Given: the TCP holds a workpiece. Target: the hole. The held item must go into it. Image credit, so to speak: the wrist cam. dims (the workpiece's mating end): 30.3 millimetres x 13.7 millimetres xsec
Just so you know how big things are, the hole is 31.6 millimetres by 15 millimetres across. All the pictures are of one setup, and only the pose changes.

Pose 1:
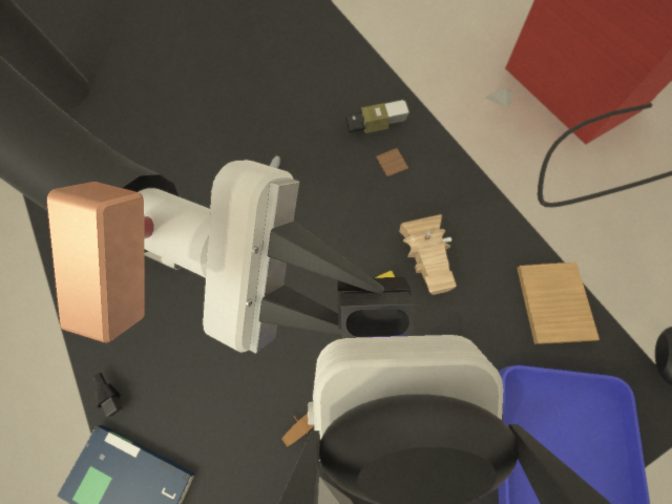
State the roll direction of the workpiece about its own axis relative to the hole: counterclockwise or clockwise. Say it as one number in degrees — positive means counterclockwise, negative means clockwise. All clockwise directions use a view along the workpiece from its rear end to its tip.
0
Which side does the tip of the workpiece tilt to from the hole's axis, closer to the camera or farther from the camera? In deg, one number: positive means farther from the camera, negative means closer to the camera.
6
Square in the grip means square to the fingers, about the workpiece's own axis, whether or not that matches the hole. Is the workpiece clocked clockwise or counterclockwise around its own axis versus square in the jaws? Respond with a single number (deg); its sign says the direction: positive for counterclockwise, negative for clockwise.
0

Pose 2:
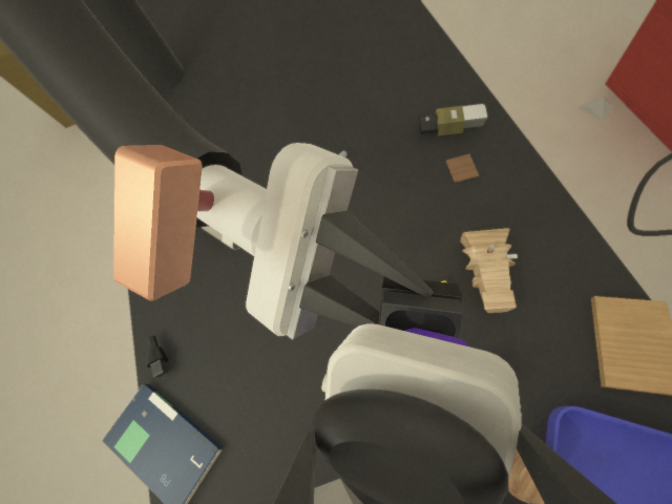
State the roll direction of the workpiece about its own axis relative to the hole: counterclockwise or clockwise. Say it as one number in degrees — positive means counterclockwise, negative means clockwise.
-1
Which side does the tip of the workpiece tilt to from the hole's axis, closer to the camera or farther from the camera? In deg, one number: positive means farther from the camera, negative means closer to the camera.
3
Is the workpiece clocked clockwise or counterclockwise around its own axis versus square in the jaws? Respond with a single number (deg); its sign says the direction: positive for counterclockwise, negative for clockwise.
-6
